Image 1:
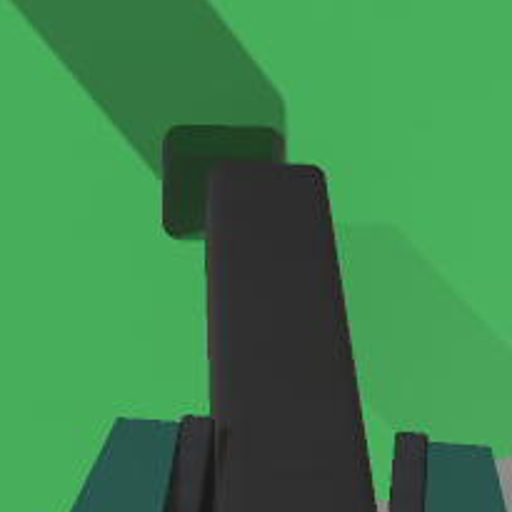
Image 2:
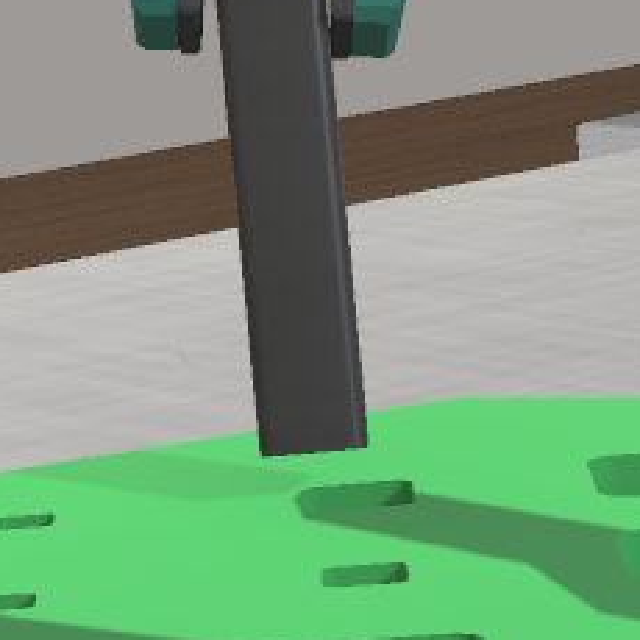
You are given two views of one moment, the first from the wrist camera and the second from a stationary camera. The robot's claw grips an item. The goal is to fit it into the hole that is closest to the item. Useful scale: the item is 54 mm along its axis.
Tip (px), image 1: (264, 215)
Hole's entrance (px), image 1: (223, 184)
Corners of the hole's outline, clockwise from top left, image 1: (162, 123), (286, 127), (282, 243), (161, 240)
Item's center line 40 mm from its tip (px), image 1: (290, 498)
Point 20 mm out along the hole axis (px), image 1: (225, 263)
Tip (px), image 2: (315, 450)
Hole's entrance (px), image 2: (356, 495)
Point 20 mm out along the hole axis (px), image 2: (340, 282)
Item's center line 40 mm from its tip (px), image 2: (273, 18)
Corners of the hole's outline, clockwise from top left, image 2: (299, 487), (412, 479), (416, 504), (299, 513)
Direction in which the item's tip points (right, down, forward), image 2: [0.10, 0.99, 0.04]
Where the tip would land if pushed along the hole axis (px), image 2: (318, 495)
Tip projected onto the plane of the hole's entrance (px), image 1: (263, 199)

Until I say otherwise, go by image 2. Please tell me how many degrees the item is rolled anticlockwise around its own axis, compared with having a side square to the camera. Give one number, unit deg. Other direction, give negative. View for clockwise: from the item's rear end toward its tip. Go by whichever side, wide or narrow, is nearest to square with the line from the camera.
-1.6

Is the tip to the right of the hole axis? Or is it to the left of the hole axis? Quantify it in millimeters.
Left, 3.5 mm

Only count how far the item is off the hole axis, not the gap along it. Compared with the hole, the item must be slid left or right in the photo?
Right

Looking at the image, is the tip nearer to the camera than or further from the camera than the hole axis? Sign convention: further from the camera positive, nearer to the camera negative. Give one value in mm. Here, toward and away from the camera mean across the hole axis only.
1.3

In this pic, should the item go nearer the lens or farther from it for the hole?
Nearer

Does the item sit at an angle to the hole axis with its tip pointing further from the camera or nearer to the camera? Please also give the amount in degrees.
Nearer, 9.5°

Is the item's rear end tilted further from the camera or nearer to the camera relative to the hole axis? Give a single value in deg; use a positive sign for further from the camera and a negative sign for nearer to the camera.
9.5

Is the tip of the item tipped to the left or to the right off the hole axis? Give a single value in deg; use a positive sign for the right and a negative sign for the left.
1.1
